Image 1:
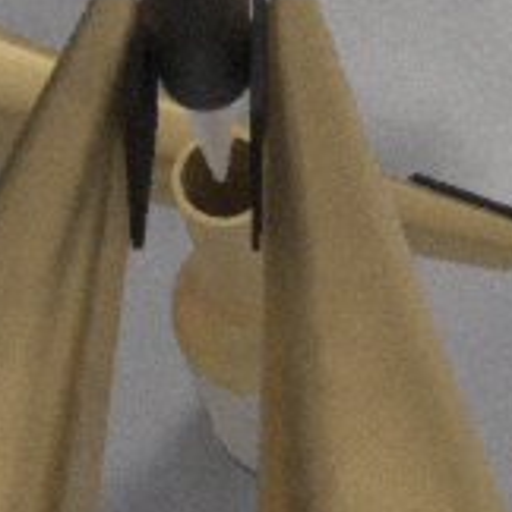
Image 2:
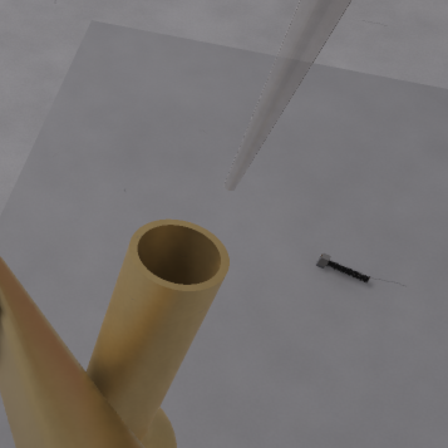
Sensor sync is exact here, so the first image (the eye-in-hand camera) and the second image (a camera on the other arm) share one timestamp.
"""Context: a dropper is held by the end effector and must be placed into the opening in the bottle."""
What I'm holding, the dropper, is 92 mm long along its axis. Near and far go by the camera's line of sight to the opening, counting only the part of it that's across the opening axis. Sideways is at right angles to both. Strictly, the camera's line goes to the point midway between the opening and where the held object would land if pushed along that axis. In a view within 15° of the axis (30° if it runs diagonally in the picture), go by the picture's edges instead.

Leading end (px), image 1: (220, 176)
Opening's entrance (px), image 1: (224, 176)
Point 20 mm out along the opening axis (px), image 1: (209, 120)
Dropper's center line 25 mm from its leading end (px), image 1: (213, 127)
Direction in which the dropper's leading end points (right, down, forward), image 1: [0.00, 0.28, 0.96]
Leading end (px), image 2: (229, 187)
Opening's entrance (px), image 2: (178, 253)
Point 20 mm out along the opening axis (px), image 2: (218, 157)
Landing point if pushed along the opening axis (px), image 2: (204, 243)
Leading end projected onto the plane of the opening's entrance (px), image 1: (229, 208)
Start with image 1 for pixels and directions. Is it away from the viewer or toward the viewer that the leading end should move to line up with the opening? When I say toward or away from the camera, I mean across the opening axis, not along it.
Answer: Away
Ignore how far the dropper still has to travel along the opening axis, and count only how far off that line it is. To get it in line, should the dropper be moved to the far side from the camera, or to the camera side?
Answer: To the far side from the camera, 4.9 mm.
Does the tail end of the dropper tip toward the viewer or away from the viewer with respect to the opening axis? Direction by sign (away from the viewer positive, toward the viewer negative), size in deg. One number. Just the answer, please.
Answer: -9
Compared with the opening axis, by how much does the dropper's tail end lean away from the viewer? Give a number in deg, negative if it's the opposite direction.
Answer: -9
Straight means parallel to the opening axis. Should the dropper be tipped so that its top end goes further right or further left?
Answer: left
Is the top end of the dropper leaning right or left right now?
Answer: Right
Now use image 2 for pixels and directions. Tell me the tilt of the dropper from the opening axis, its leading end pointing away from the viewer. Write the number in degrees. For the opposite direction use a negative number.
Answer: -9
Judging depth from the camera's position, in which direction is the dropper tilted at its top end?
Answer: Away from the camera's position
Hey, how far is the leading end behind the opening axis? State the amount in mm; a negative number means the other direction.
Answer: 4.0
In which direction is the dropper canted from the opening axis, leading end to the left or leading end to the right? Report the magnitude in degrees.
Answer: 3 deg left
